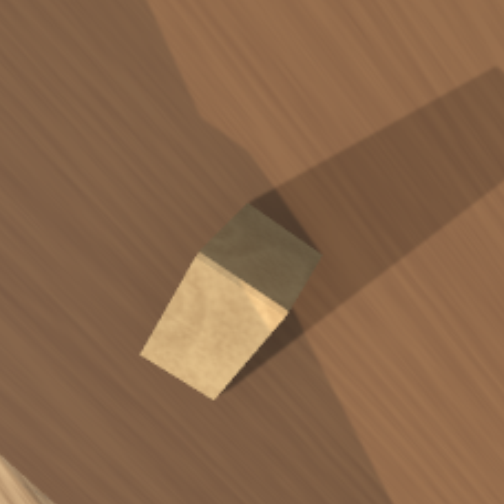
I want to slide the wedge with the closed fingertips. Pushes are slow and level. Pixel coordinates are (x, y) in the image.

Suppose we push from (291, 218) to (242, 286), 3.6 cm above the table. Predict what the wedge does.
It slides along with almost no turn.

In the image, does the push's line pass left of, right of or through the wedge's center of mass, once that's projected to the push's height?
Through it

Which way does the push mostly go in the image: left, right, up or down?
down
